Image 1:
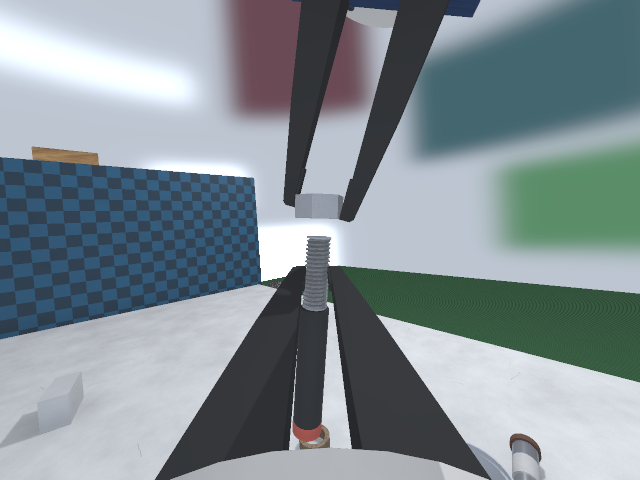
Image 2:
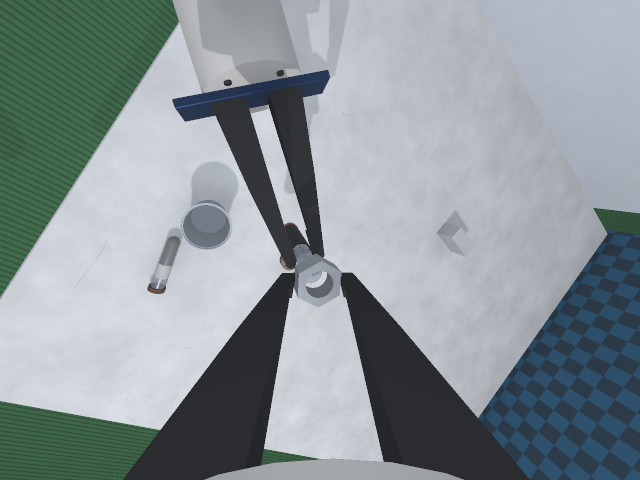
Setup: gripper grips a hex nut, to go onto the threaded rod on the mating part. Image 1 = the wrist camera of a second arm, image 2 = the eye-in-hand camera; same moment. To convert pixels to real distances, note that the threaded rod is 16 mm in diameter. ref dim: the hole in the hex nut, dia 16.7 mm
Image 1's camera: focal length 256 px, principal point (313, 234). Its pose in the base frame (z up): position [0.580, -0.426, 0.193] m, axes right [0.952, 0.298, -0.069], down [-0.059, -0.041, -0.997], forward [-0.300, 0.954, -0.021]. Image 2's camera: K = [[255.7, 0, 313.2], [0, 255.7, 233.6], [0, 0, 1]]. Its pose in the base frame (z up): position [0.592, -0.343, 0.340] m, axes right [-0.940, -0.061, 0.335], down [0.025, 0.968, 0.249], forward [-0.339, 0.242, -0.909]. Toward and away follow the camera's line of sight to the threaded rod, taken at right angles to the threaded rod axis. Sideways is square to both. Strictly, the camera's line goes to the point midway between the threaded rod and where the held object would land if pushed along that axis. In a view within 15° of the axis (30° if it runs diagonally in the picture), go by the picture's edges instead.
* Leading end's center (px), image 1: (319, 218)
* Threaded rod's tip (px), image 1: (319, 236)
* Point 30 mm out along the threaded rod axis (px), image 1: (322, 187)
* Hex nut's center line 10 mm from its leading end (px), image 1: (319, 201)
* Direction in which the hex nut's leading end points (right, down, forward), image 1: [-0.03, 1.00, 0.06]
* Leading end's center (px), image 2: (314, 275)
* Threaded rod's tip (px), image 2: (311, 273)
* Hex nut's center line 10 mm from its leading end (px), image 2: (318, 282)
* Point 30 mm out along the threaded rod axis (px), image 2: (321, 293)
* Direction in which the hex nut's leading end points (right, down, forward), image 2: [-0.24, -0.24, 0.94]
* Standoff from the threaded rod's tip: 11.1 mm
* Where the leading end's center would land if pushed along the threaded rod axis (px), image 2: (311, 269)
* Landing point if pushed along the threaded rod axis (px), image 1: (318, 236)

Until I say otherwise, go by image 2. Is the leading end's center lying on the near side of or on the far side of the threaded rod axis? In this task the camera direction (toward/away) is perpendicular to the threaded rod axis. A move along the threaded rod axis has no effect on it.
Near side

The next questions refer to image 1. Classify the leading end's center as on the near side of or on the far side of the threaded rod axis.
Near side
